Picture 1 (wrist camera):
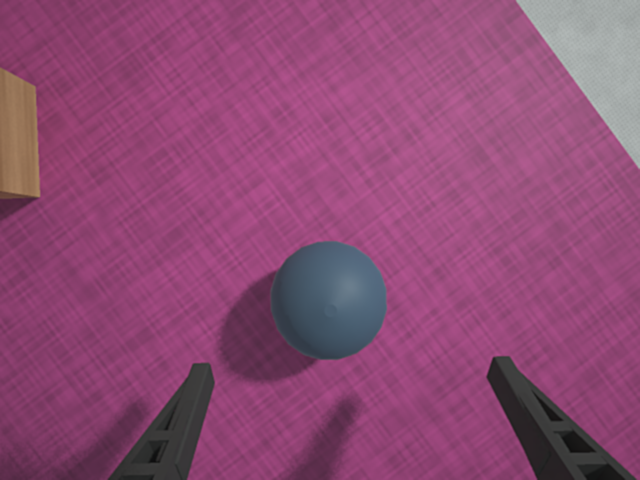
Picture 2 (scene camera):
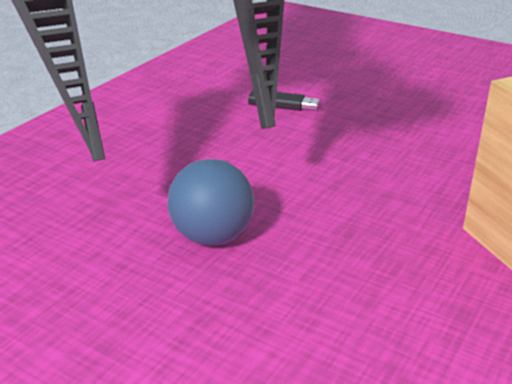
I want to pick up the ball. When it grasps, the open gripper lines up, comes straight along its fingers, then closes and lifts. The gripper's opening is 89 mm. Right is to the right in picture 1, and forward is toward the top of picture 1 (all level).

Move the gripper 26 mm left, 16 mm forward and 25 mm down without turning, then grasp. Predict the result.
It's held firmly, and lifts cleanly.

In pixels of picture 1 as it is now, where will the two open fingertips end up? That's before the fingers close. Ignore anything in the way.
(168, 308) and (392, 303)

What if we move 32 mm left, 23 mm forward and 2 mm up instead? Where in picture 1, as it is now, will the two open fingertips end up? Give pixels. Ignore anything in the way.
(111, 303) and (392, 297)

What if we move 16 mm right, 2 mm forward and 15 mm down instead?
(270, 350) and (512, 345)

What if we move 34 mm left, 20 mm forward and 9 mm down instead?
(122, 306) and (378, 301)

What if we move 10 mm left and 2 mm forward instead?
(183, 365) and (459, 359)
